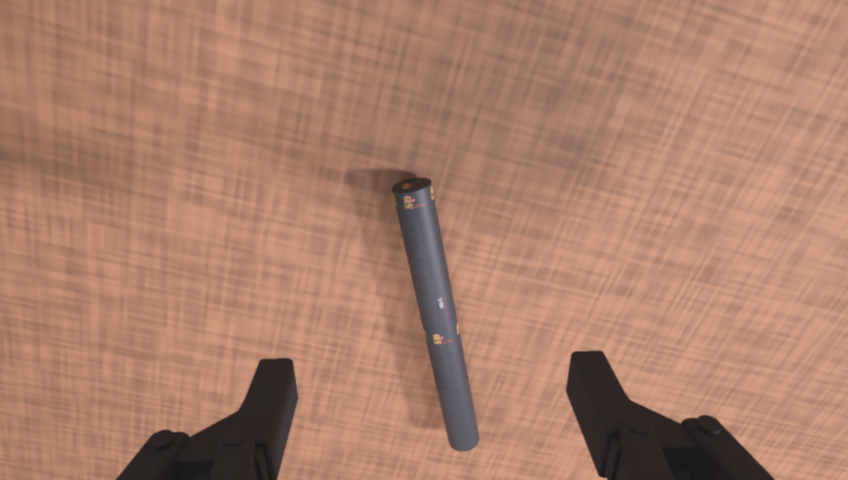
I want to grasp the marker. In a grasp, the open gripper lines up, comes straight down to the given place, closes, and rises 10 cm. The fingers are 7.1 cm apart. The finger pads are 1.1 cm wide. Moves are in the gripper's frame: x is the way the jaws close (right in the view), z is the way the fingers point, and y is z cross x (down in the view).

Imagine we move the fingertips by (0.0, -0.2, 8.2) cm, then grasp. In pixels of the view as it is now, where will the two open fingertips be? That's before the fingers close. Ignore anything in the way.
(333, 234) and (511, 231)

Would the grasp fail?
Yes
